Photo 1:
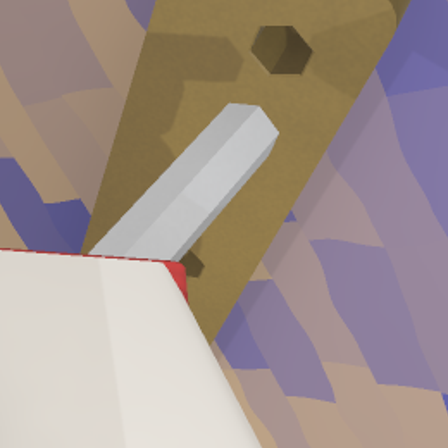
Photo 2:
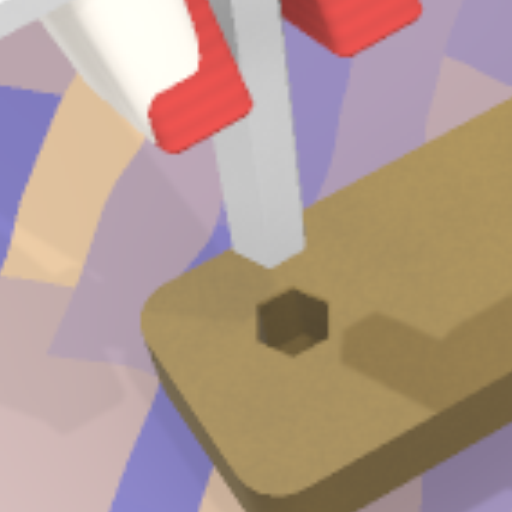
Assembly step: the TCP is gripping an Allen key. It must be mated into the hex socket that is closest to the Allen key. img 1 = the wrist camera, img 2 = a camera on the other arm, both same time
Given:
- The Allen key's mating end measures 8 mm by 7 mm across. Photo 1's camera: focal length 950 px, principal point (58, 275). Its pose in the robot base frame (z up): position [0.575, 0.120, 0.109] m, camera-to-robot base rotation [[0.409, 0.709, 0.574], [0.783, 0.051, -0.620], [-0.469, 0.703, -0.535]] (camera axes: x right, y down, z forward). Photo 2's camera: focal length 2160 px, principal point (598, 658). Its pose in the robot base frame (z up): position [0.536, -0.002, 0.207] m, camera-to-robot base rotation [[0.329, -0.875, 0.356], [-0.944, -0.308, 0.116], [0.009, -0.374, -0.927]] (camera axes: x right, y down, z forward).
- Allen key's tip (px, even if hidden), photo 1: (251, 127)
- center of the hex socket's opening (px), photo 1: (280, 51)
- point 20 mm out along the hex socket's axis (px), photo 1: (221, 150)
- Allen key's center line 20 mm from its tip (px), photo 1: (162, 226)
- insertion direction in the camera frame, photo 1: [0.47, -0.70, 0.53]
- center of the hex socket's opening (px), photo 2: (292, 320)
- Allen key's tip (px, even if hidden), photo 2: (268, 233)
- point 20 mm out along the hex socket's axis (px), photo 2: (267, 212)
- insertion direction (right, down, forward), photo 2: [-0.01, 0.37, 0.93]
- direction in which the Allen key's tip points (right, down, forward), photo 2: [-0.08, 0.25, 0.96]
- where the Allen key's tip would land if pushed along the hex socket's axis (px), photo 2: (286, 308)
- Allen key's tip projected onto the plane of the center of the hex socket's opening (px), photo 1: (291, 58)
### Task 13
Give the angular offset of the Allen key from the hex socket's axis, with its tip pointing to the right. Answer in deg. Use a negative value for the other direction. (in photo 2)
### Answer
-2.4
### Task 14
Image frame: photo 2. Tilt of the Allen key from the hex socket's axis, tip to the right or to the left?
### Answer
left
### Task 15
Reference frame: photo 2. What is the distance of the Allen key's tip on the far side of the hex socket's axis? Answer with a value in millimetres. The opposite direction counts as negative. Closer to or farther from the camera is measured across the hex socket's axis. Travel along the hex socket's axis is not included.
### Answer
1.6
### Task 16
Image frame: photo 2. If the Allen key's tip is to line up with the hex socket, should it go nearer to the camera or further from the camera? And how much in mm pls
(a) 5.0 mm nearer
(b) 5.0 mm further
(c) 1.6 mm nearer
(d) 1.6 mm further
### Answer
c
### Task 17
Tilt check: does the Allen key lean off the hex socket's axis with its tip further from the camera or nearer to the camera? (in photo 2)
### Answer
further
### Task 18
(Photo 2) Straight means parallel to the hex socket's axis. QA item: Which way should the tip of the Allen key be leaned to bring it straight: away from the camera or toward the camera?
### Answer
The tip should be leaned 8.0° toward the camera.
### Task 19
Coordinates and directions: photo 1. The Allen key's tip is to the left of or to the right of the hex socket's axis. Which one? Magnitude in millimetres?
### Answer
right, 1.6 mm
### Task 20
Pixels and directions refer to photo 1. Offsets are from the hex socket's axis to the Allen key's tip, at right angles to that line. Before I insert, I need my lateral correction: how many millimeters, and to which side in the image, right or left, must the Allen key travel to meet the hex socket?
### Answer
1.6 mm, left
